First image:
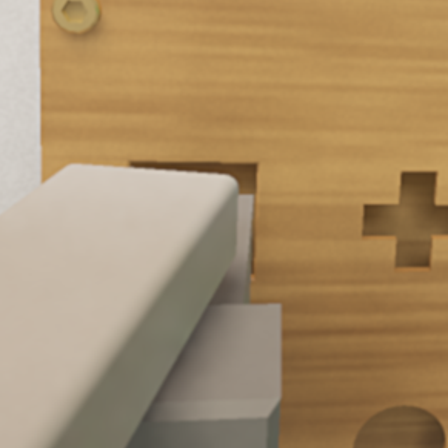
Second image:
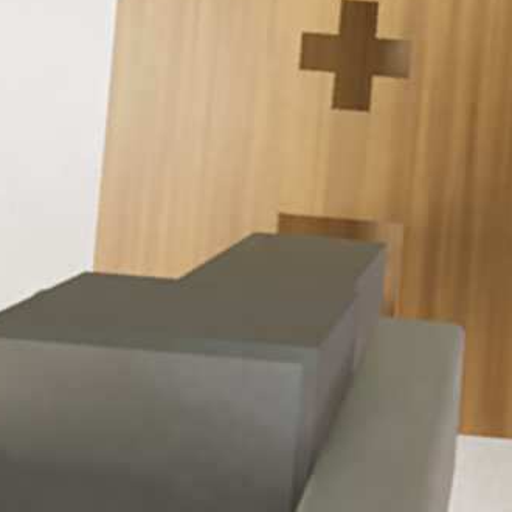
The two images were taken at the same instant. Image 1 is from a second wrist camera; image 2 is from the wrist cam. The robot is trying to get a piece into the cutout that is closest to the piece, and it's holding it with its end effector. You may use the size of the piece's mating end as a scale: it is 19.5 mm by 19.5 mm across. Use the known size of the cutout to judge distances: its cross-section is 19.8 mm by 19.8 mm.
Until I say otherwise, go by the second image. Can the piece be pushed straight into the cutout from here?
Yes. It's lined up and straight, so push it straight in.
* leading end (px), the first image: (183, 257)
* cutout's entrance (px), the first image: (193, 222)
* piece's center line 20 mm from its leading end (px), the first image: (164, 328)
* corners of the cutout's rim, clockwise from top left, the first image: (129, 162), (257, 164), (253, 278), (128, 279)
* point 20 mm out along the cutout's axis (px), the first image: (178, 278)
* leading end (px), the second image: (315, 304)
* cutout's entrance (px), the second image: (336, 280)
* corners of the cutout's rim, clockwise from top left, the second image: (280, 213), (402, 224), (392, 347), (269, 336)
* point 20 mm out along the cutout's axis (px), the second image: (302, 317)
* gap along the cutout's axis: 13 mm
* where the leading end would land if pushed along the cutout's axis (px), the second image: (336, 280)
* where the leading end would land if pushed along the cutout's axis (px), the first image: (192, 222)
